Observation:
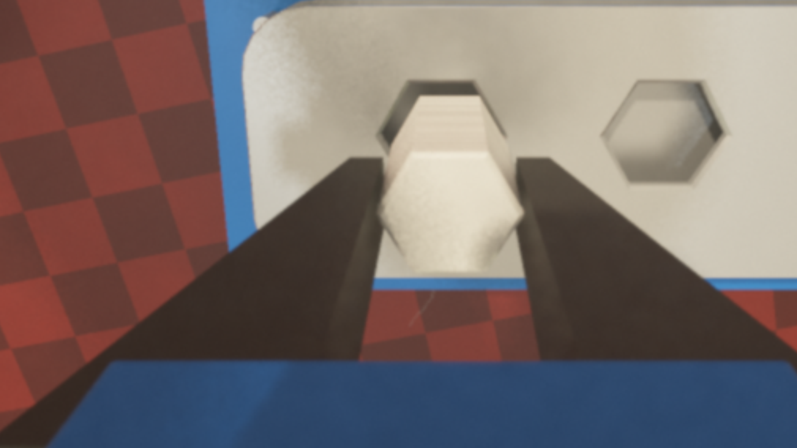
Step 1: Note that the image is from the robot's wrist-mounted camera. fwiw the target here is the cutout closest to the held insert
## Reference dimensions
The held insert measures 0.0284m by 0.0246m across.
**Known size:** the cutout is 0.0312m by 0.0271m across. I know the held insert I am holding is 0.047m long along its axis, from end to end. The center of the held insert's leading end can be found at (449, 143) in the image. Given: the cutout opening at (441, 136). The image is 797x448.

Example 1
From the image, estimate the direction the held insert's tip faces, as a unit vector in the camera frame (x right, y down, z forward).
[0.00, -0.31, 0.95]

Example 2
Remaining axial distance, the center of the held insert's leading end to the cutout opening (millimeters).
3.6 mm

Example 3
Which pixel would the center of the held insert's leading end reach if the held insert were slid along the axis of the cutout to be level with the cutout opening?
(449, 139)

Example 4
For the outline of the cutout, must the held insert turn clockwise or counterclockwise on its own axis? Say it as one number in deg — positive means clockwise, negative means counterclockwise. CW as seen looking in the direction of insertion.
0

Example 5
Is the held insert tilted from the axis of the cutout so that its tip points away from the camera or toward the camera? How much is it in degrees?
0°
